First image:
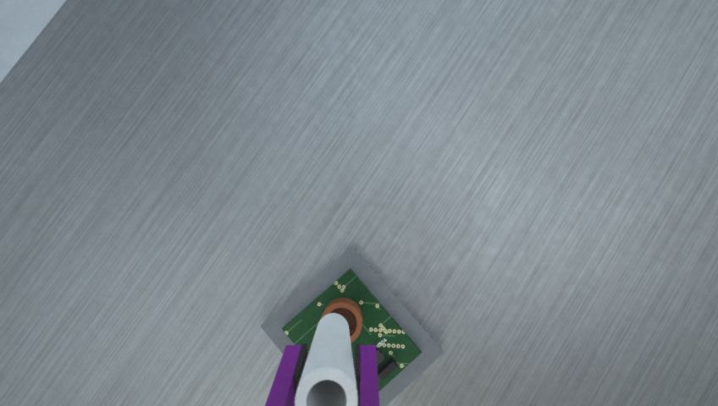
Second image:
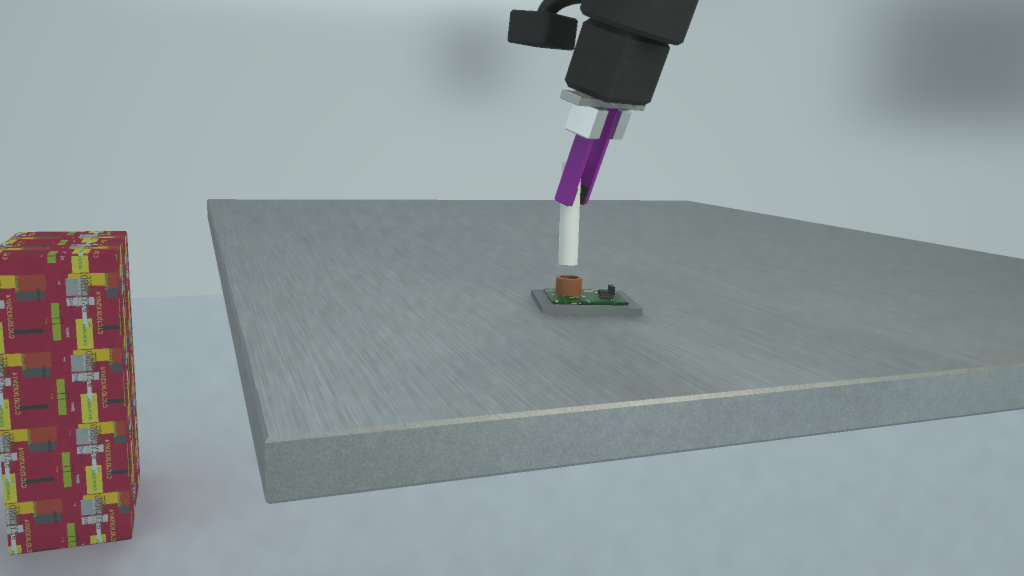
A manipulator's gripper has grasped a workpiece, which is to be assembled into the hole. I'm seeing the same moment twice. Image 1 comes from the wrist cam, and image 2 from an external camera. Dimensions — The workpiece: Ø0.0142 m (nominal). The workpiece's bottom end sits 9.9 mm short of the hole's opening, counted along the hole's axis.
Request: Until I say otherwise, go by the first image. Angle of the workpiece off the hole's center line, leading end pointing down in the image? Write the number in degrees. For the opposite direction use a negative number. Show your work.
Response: Leading end at [332, 329]
50 mm back along its center line: [329, 365]
If it were straight, that would be at [318, 375]
The difference has a component of 9.6 px up in the image
At about 3.5 px/mm, that's 9.6 / 3.5 = 2.7 mm
Its rear end leans asin(2.7 / 50) = 3° that way, so its leading end points down in the image
Answer: 3
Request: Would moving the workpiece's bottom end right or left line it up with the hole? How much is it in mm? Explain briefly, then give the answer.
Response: Leading end at [332, 329], hole at [341, 323]
Gap along the axis ≈ 9.9 mm
Pushed straight in, it lands at [334, 323]
Its miss has a component of 6.5 px left
Scale that way ≈ 2.11 px/mm
Offset = 6.5 / 2.11 = 3.1 mm
Answer: right, 3.1 mm
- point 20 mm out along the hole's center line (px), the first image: [338, 336]
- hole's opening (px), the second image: [569, 277]
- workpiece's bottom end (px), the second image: [567, 264]
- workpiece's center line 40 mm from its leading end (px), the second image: [569, 210]
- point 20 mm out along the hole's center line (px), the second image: [570, 250]
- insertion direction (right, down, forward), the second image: [-0.04, 0.98, 0.19]
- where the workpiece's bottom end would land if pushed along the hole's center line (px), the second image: [567, 277]
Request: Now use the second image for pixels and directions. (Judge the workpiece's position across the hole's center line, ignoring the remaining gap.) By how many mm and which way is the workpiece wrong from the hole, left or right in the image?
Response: 1.5 mm left
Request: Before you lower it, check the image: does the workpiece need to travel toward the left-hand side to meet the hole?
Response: No
